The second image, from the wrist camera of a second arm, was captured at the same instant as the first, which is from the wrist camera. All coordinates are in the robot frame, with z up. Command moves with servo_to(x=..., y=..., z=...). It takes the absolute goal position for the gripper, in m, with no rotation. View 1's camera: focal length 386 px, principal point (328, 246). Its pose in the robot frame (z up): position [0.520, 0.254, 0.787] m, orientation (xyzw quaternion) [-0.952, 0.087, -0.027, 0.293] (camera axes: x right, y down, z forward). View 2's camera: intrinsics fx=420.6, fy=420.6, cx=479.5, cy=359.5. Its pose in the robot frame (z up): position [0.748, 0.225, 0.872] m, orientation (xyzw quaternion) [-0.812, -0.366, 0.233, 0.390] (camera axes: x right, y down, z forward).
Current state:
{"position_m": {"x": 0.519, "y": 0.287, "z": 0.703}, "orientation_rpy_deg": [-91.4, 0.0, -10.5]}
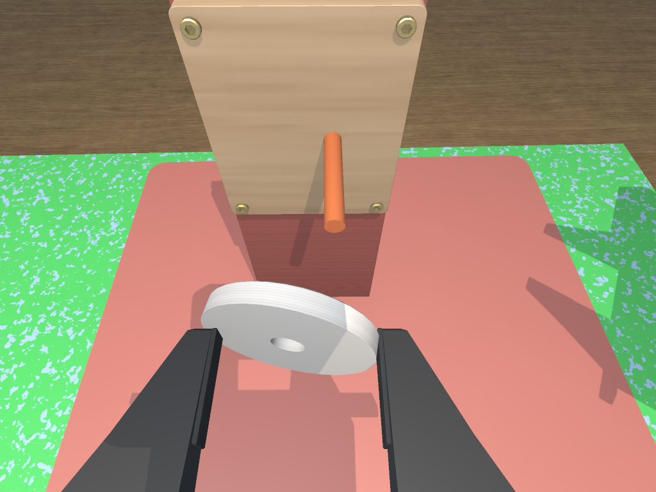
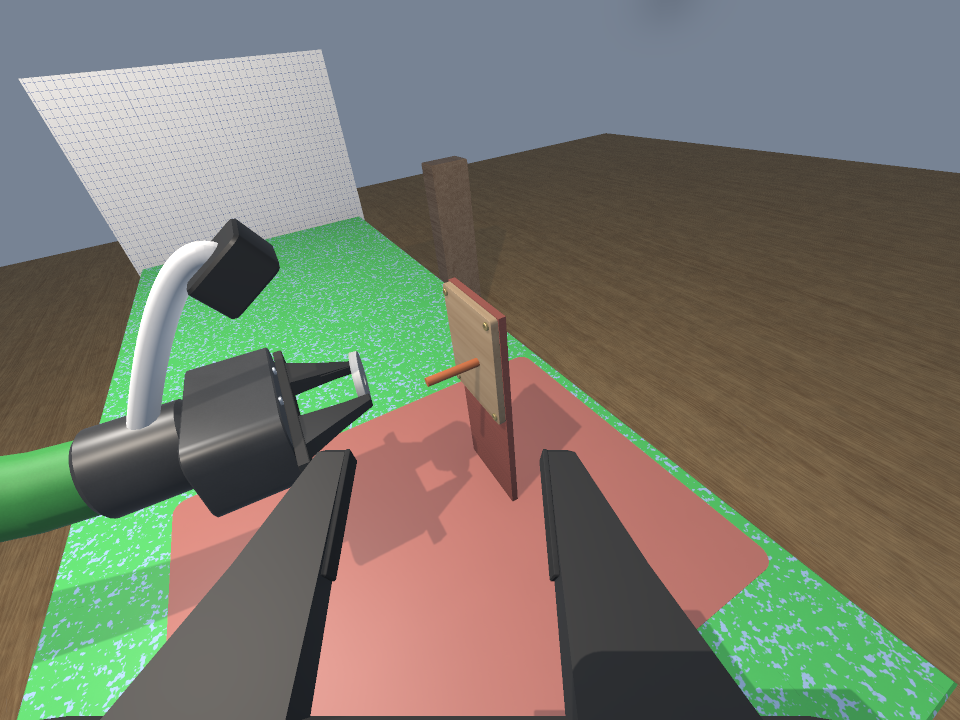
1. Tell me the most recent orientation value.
[-91.4, 0.0, -10.5]

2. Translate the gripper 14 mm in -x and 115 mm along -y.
servo_to(x=0.505, y=0.172, z=0.703)

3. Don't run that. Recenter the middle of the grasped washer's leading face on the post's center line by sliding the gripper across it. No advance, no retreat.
servo_to(x=0.529, y=0.285, z=0.689)
